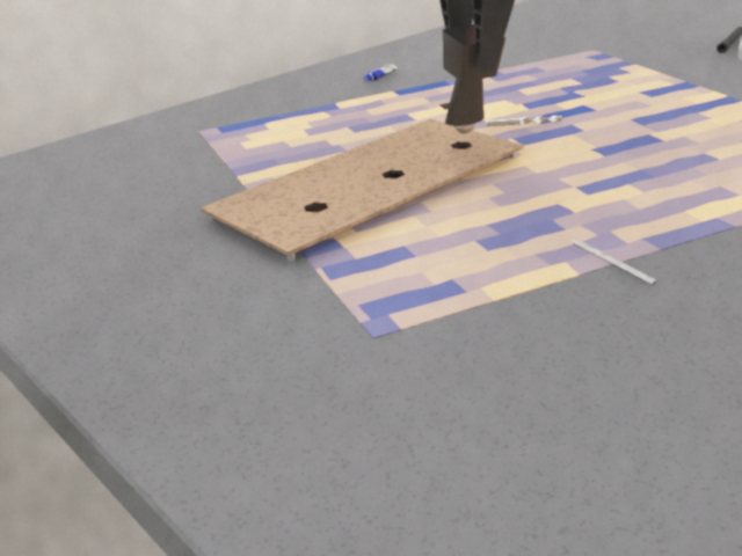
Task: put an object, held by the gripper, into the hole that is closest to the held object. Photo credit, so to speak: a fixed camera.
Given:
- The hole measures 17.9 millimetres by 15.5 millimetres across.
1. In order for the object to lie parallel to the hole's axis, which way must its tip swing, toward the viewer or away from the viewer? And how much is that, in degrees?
7° toward

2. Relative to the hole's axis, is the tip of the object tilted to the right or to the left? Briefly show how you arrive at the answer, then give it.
Tip at x=463, y=131
50 mm back along its center line: x=470, y=68
If it were straight, that would be at x=462, y=65
The difference has a component of 7.9 px to the right
At about 1.4 px/mm, that's 7.9 / 1.4 = 5.6 mm
Its rear end leans asin(5.6 / 50) = 6° that way, so its tip points to the left
So: left

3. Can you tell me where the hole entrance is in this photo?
x=461, y=145

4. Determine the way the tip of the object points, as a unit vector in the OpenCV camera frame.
[-0.03, 0.80, 0.60]

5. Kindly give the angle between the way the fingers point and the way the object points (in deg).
7

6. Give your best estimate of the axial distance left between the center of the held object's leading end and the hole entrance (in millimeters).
11.0

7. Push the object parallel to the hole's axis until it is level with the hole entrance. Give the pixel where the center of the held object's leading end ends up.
x=463, y=145
